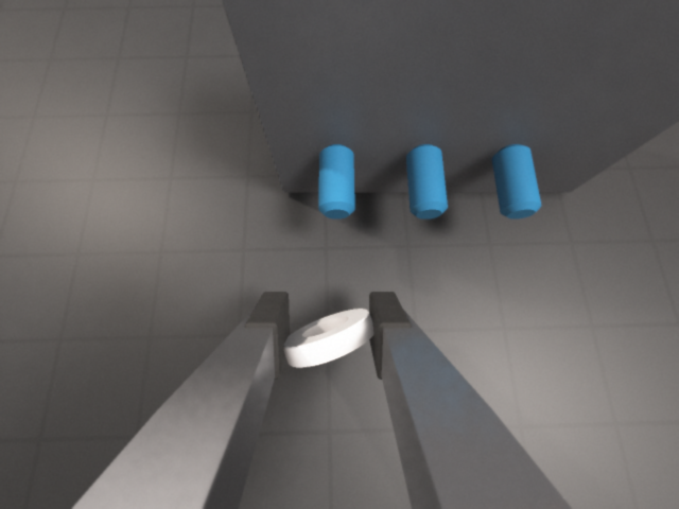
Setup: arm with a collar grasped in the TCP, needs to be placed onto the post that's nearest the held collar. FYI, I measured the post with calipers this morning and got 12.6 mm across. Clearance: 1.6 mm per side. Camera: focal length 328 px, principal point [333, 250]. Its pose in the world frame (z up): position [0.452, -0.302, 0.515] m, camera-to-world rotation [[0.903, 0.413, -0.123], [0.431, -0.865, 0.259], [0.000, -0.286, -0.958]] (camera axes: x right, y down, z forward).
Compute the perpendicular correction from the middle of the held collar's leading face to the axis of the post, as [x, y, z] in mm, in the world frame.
[3.4, 1.6, 2.5]
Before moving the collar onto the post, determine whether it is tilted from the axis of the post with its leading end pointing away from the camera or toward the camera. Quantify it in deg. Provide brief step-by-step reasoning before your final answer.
If it were straight, the collar would be seen about 86° from end-on
It's seen about 102° from end-on
Its tail end leans 102 - 86 = 16° away from the camera, so its leading end points toward the camera
=> toward, 16°
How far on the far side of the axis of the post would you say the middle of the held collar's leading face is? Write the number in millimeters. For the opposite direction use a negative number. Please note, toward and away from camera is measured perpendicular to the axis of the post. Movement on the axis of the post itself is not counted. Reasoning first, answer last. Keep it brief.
Leading end at [325, 326], post at [336, 214]
Gap along the axis ≈ 37.6 mm
Pushed straight on, it lands at [326, 217]
Its miss has a component of 2.8 px away from the camera
Scale that way ≈ 1.11 px/mm
Offset = 2.8 / 1.11 = 2.5 mm
=> 2.5
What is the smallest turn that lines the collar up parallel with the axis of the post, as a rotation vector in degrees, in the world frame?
[-15, -7, -20]
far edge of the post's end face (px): [336, 219]
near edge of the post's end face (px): [337, 209]
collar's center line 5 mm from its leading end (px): [330, 341]
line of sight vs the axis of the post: 67°
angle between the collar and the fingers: 77°
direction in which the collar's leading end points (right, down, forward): [-0.34, -0.94, -0.01]
